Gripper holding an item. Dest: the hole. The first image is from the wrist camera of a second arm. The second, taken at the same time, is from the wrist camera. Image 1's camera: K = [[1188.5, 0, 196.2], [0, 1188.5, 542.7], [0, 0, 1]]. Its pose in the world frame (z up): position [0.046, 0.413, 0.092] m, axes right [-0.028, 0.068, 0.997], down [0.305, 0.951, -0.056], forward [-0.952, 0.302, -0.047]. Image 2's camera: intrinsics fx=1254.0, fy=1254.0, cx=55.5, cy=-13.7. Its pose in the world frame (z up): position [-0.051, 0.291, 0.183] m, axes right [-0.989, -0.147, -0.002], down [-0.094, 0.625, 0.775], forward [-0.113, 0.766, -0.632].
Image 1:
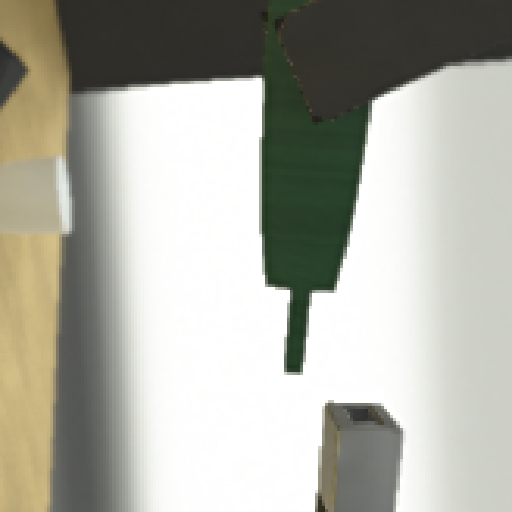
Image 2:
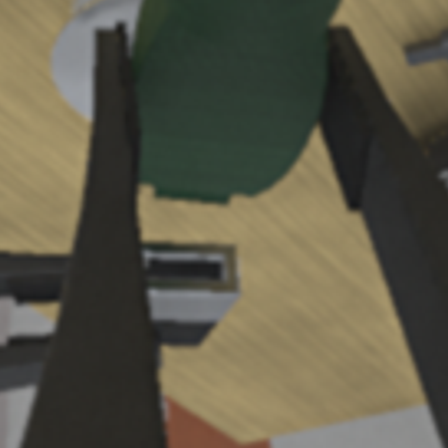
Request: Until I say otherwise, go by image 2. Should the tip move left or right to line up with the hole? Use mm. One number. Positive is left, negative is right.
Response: -0.1
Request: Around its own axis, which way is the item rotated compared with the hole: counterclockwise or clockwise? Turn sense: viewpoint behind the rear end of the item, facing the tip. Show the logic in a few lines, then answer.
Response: Across its tip, its midline runs from [155, 190] to [226, 197]
Matched to the hole, that would run from [155, 194] to [226, 193]
So it's rolled about 7° clockwise
=> Clockwise
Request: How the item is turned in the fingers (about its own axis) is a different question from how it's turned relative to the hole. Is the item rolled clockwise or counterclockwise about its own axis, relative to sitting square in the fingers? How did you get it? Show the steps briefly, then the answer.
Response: Across its tip, its midline runs from [155, 190] to [226, 197]
Square in the fingers, that would run from [155, 194] to [226, 193]
So it's rolled about 7° clockwise
=> Clockwise
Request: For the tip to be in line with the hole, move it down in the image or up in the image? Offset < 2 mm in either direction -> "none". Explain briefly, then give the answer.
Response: Tip at [190, 194], hole at [185, 267]
Gap along the axis ≈ 5.5 mm
Pushed straight in, it lands at [181, 209]
Its miss has a component of 57.3 px up in the image
Scale that way ≈ 6.97 px/mm
Offset = 57.3 / 6.97 = 8.2 mm
=> Down
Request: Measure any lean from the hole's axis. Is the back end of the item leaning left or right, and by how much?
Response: Left, 8°
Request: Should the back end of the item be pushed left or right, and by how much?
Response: Right, 8°
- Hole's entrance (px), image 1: [362, 413]
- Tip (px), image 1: [294, 362]
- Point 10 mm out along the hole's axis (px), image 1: [369, 326]
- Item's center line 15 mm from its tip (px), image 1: [307, 229]
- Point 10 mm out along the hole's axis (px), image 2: [203, 240]
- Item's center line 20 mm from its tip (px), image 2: [208, 129]
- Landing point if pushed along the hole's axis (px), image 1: [291, 410]
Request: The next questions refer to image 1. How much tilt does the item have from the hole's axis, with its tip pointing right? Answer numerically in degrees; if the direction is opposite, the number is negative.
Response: -2
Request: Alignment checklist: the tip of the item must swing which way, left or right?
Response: right
